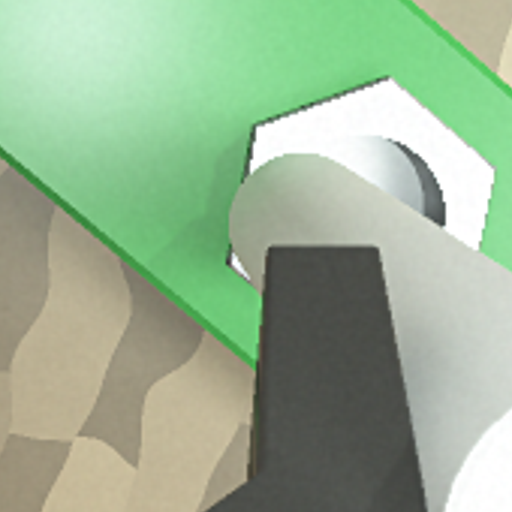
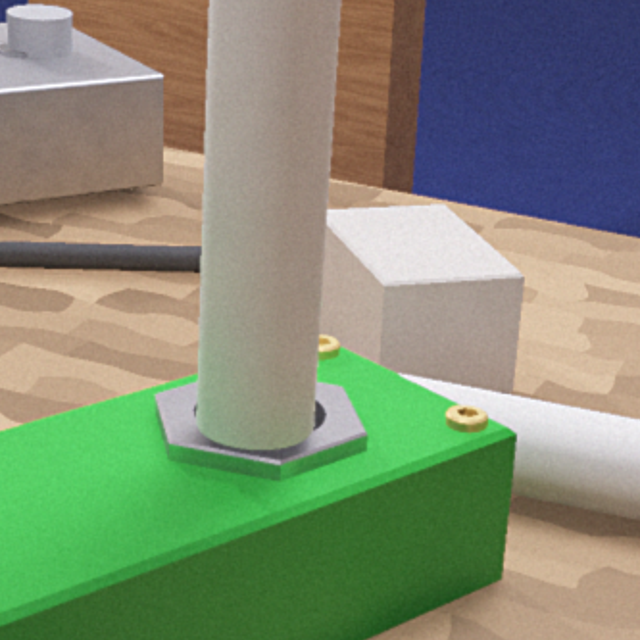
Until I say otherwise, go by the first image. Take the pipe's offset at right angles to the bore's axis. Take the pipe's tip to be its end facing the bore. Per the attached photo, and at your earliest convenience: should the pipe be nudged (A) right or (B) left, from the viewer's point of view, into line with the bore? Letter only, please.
A
